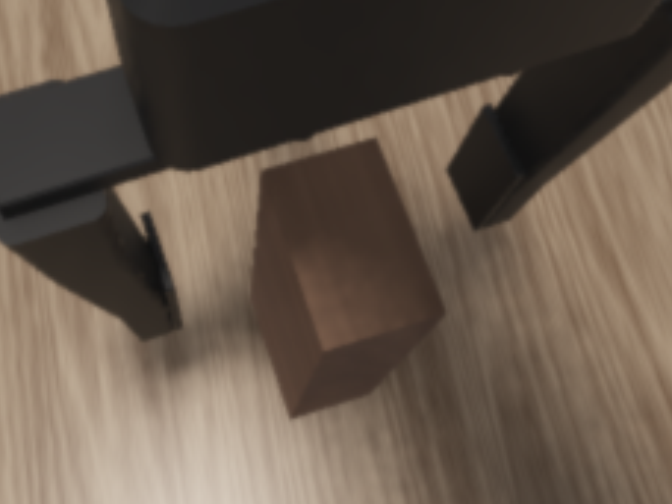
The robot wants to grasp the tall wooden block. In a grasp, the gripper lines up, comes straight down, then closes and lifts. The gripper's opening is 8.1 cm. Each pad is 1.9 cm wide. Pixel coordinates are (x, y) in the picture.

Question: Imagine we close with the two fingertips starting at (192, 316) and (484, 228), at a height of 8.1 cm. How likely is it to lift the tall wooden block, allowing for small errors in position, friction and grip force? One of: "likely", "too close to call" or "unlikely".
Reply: likely
